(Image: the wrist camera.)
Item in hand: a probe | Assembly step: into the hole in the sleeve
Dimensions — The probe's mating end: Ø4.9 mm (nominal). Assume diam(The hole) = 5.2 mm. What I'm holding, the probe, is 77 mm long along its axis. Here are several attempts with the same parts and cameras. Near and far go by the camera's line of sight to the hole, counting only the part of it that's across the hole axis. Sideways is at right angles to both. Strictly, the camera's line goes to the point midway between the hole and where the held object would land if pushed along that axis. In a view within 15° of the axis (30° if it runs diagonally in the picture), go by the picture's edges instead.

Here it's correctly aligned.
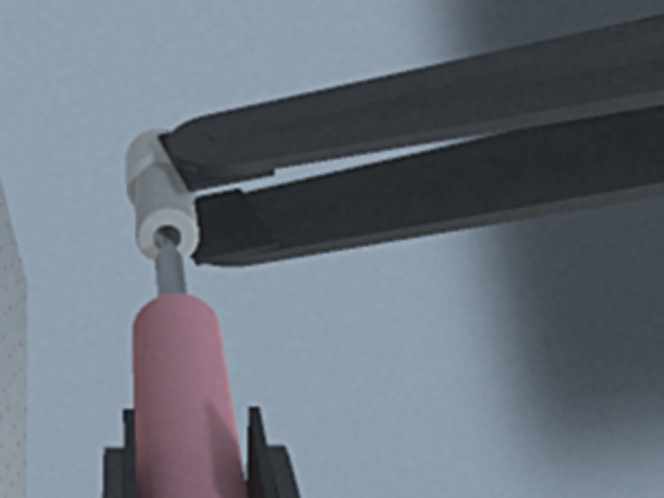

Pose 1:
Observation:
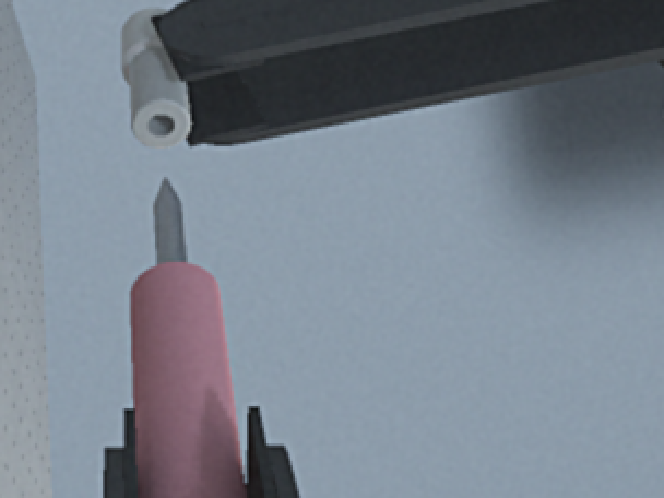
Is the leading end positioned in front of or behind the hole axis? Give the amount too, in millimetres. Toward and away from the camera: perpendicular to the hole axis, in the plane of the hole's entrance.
1.1 mm in front

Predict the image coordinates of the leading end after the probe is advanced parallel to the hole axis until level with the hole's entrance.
(160, 120)

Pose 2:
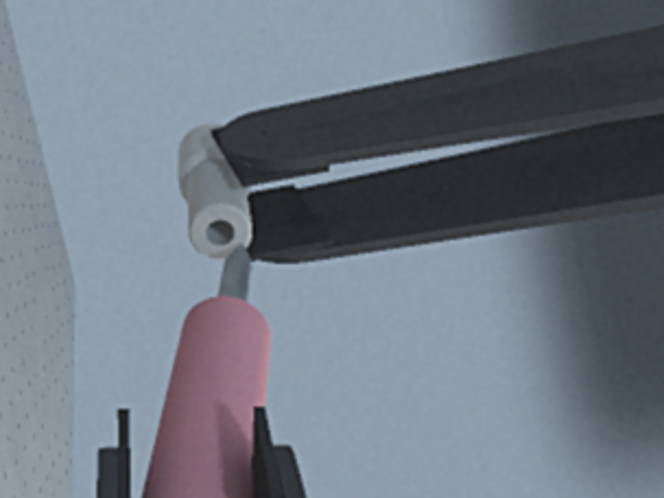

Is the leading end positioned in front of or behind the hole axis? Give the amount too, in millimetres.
2.7 mm behind

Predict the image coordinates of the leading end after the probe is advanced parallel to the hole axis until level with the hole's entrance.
(241, 244)

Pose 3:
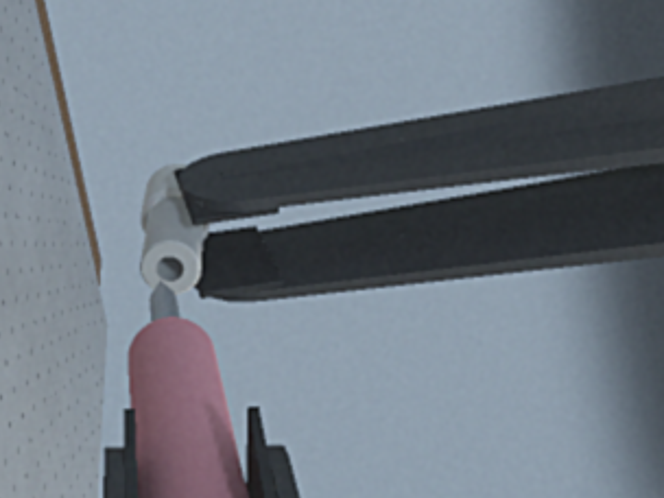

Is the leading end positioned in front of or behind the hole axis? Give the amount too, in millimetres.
0.4 mm behind

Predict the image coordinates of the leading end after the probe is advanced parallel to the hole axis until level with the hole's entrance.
(162, 269)

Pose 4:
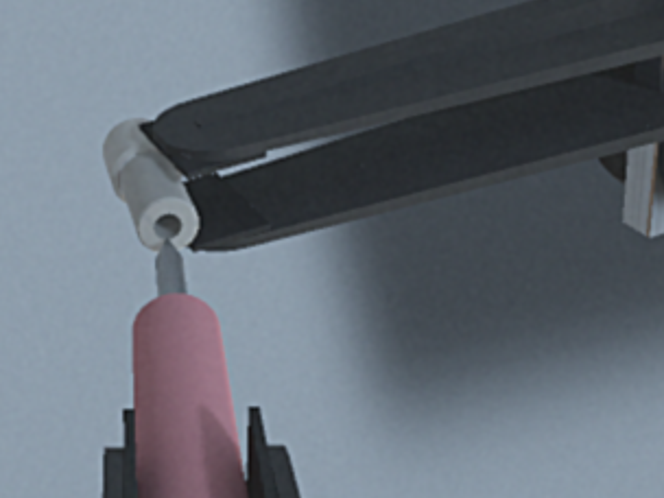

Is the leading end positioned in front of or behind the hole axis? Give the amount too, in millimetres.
2.4 mm behind

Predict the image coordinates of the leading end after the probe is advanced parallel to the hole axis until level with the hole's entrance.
(167, 239)

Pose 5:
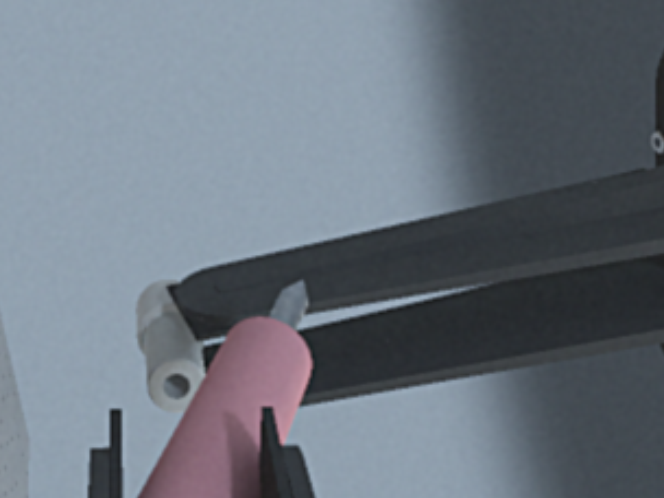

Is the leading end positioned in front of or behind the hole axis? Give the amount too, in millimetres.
18.5 mm in front

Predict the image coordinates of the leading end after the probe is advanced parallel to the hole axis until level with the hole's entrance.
(294, 265)

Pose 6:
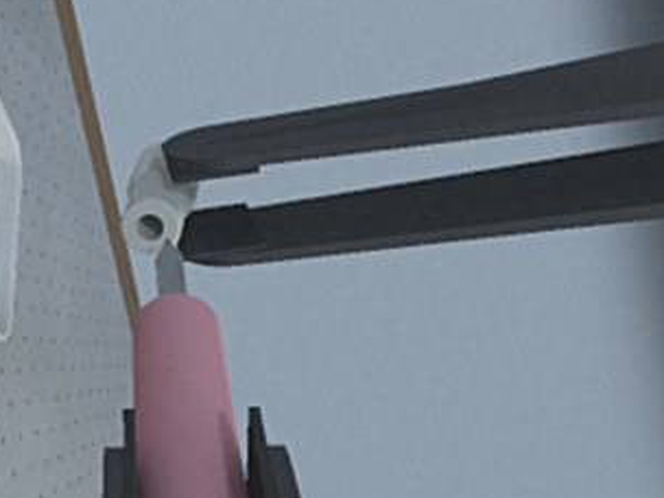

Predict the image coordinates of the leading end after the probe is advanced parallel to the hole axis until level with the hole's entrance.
(170, 228)

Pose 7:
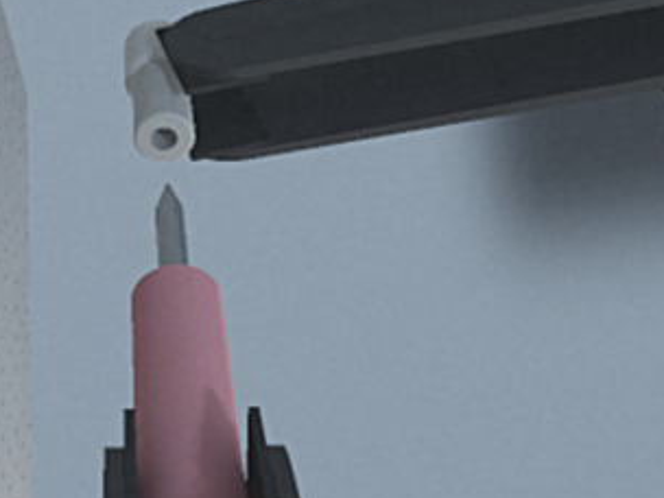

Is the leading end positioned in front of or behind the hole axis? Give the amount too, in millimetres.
0.1 mm behind

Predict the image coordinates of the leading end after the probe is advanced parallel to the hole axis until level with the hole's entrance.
(164, 139)
